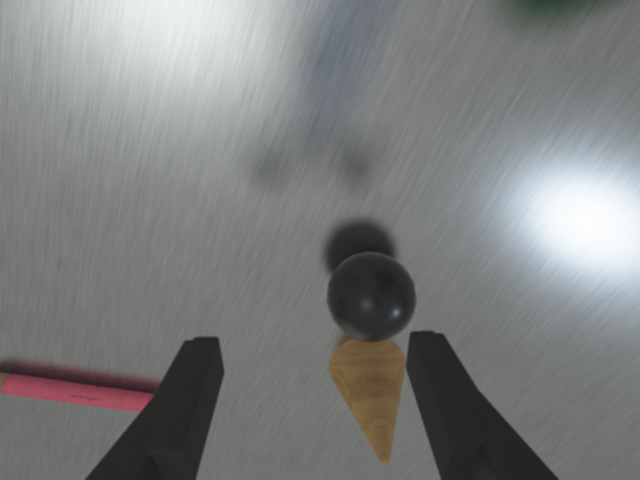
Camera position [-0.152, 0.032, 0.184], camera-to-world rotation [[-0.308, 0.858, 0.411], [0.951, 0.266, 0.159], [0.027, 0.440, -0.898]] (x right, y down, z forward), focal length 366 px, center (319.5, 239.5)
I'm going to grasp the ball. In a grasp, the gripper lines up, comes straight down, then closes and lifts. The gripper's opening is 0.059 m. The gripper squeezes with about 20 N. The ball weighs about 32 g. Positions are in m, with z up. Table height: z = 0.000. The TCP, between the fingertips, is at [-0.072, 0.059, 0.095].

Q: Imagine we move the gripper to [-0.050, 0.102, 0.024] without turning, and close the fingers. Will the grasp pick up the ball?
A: Yes

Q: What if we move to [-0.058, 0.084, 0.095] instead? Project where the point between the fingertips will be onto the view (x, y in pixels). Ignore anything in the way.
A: [371, 398]

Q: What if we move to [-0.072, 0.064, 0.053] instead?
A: [324, 284]

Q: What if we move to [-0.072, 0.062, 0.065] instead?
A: [322, 300]

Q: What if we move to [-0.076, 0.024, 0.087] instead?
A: [214, 304]

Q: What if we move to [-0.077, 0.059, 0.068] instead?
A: [318, 293]

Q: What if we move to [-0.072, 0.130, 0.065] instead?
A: [474, 338]

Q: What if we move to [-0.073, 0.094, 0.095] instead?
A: [419, 373]

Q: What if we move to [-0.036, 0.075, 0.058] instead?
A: [324, 361]
